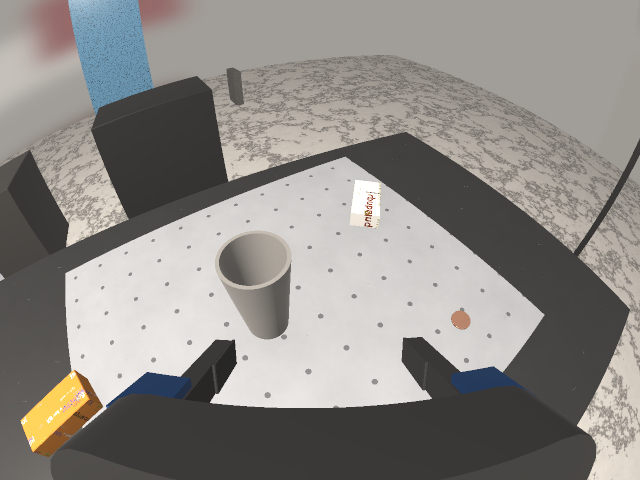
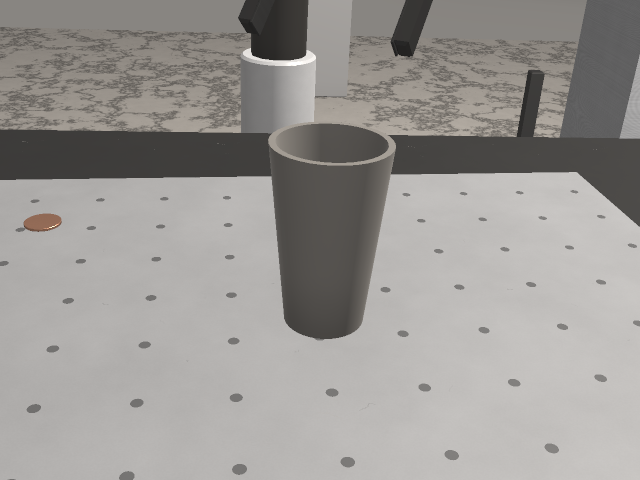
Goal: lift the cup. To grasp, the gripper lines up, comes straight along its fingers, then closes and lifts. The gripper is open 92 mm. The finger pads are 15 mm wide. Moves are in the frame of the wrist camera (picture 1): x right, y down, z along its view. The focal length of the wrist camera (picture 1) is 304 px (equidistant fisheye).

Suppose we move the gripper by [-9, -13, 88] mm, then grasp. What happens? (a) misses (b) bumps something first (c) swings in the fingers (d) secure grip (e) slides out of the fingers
b
